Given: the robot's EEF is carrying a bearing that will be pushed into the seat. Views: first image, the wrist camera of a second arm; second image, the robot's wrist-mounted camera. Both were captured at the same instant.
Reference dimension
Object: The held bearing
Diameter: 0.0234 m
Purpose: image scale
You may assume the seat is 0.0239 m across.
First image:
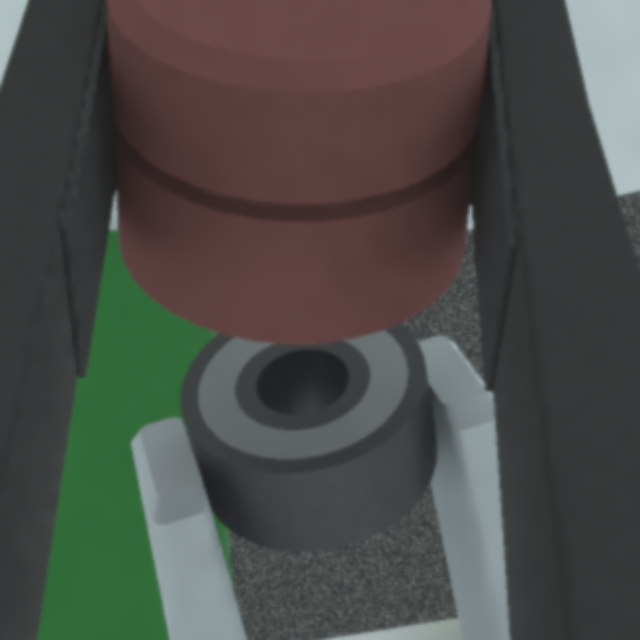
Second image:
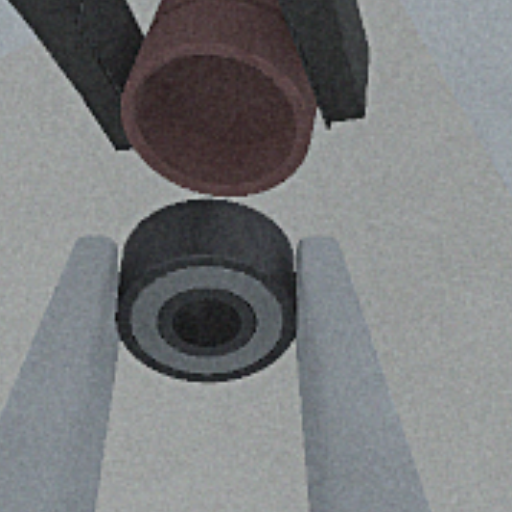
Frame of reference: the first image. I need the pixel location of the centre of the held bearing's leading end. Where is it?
(302,381)

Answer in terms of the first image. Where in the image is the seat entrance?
(292,234)

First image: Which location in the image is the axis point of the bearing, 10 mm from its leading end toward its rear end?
(317,456)

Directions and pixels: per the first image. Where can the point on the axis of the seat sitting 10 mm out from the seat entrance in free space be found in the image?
(289,328)

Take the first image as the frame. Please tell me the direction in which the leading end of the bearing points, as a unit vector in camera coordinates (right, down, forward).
[-0.14, -0.80, -0.58]

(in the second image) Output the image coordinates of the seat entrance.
(214,125)

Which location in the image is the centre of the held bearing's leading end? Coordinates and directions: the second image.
(208,264)

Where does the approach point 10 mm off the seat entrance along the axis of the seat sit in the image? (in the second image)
(201,169)

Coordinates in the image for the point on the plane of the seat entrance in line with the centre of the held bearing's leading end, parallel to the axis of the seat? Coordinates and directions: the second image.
(236,160)

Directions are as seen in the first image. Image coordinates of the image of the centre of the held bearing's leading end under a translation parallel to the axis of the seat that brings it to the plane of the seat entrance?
(309,188)

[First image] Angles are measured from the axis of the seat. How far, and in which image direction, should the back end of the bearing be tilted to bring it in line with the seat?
10° to the left

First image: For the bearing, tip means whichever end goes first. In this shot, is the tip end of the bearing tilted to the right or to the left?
It's tilted to the left.

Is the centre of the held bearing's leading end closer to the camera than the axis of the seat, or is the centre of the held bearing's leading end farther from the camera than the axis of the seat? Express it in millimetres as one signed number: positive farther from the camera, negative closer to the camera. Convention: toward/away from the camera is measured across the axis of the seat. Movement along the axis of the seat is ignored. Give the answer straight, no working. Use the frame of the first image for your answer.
+6.8

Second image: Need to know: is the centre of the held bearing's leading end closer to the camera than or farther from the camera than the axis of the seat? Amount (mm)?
5.3 mm farther

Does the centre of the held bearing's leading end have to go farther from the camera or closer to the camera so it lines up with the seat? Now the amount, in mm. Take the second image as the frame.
5.3 mm closer
